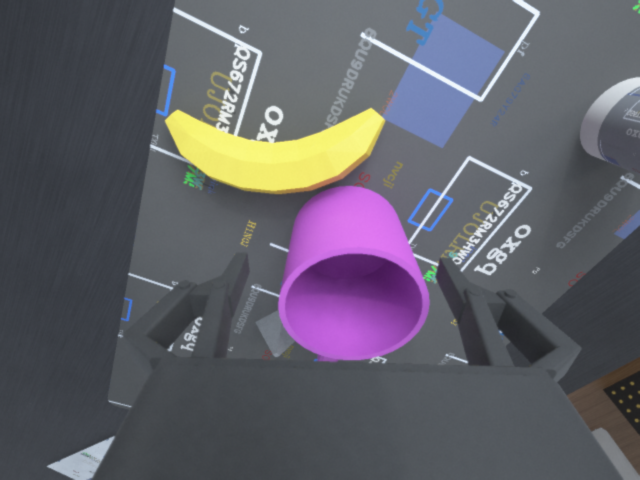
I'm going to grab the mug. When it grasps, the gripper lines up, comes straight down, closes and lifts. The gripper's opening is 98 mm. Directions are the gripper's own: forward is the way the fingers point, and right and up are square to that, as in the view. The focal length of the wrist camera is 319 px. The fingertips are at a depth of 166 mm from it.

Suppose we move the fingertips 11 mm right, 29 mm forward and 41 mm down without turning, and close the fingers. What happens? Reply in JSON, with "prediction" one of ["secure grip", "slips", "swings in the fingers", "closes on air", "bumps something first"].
{"prediction": "secure grip"}
